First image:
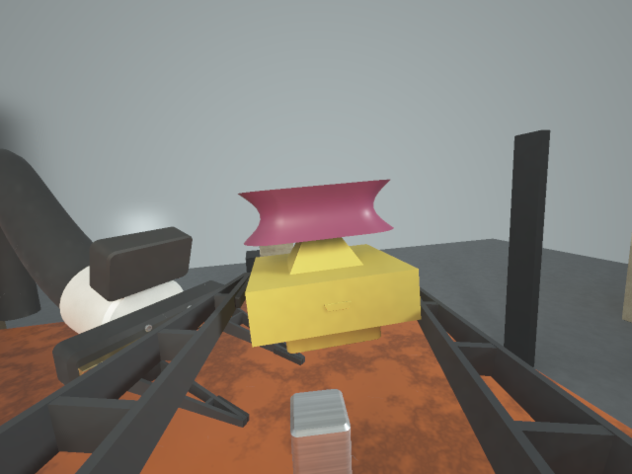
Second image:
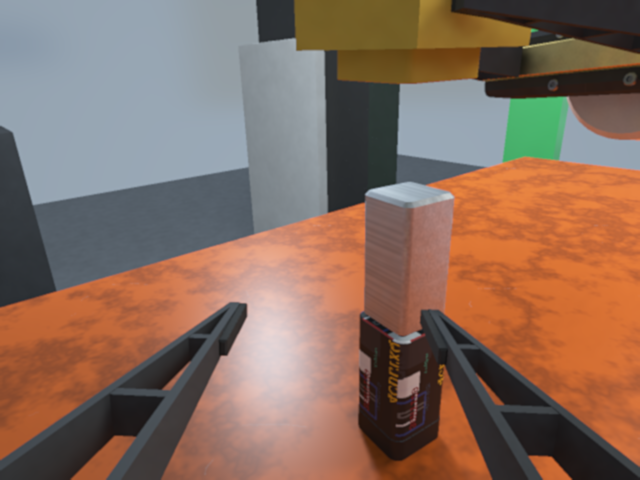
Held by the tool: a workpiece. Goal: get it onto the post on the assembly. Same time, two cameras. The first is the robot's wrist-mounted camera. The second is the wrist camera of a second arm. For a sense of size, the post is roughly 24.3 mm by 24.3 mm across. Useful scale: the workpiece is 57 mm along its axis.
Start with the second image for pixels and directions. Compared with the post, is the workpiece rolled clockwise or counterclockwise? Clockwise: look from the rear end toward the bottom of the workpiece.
counterclockwise
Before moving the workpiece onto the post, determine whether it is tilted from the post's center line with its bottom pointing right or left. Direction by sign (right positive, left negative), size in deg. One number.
-0.9
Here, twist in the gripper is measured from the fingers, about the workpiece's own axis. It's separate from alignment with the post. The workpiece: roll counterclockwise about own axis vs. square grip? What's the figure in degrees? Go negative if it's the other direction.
10.9
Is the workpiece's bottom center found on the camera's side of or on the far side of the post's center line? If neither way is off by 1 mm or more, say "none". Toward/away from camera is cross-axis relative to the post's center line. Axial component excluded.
far side
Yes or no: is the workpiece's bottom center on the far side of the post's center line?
yes
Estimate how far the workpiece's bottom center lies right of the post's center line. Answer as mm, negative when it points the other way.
-3.0
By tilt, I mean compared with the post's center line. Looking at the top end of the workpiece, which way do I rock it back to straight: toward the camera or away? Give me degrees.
Away from the camera, 2.7°
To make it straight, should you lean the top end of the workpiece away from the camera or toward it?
away
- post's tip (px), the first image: (318, 407)
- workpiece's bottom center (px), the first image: (327, 325)
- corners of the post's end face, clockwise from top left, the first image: (293, 393), (338, 388), (346, 424), (294, 430)
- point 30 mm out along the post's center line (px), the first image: (314, 343)
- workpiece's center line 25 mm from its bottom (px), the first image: (321, 266)
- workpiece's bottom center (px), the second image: (405, 79)
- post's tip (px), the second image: (409, 191)
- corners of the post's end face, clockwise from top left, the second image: (368, 190), (409, 181), (452, 192), (408, 202)
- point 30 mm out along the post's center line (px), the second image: (413, 105)
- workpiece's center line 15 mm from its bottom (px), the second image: (408, 30)
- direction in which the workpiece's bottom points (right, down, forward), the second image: [0.02, 0.91, 0.40]
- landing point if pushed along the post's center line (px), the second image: (401, 187)
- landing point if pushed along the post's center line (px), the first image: (331, 408)
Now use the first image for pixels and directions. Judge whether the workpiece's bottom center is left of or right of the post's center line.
right
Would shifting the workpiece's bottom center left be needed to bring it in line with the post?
yes
